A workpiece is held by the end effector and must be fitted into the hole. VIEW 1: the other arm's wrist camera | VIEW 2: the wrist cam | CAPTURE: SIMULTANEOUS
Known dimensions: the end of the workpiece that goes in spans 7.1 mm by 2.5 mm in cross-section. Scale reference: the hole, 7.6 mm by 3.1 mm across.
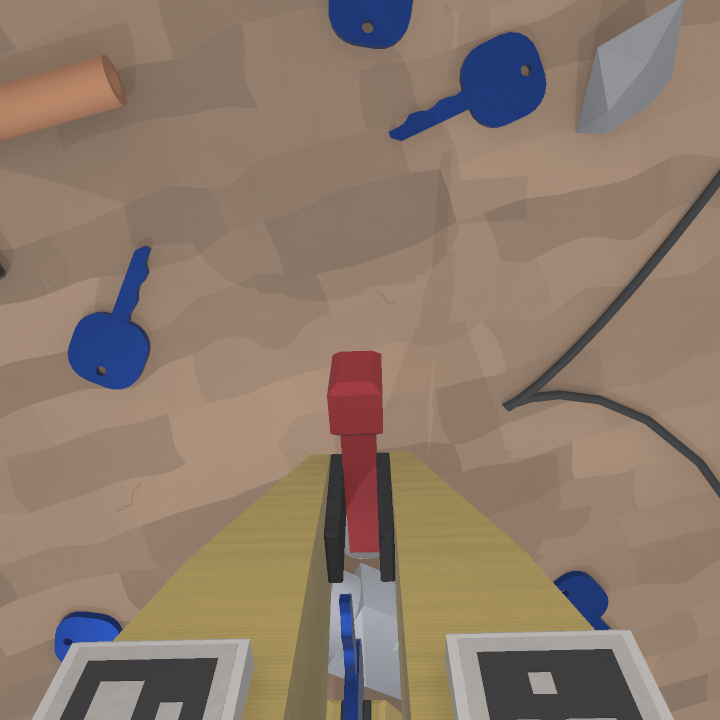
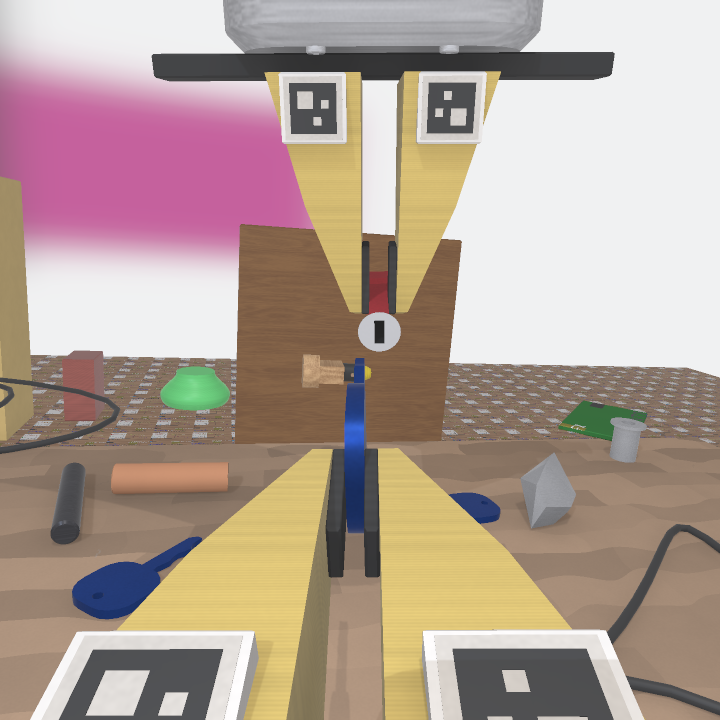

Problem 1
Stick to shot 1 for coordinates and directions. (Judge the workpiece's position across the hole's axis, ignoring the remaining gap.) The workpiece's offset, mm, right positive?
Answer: -5.6 mm
